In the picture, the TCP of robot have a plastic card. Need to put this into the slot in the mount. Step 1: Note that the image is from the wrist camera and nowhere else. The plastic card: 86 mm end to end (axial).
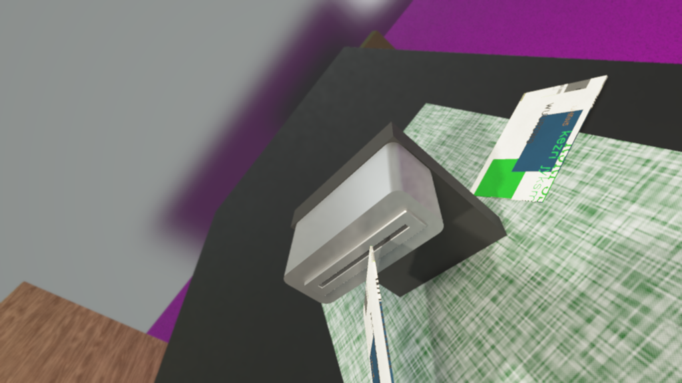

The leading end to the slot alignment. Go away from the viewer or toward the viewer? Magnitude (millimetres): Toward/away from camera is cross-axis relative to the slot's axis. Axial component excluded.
9.7 mm toward
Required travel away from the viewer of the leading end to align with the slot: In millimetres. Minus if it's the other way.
-9.7
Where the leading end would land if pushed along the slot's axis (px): [367, 273]
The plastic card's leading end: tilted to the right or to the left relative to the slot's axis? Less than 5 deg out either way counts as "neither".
Left
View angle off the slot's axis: 48 deg
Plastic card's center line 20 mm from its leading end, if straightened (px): [367, 322]
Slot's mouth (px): [360, 259]
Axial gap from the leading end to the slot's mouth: 4.6 mm
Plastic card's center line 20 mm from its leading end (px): [373, 325]
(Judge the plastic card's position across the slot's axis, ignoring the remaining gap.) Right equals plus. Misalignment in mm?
3.3 mm
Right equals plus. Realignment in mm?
-3.3 mm
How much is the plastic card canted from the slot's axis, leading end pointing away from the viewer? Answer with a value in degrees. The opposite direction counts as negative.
-8
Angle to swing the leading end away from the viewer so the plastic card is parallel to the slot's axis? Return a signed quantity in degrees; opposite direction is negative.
8
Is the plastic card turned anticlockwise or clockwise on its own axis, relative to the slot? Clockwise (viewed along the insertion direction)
Anticlockwise
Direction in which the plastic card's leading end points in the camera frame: [-0.07, -0.71, 0.71]
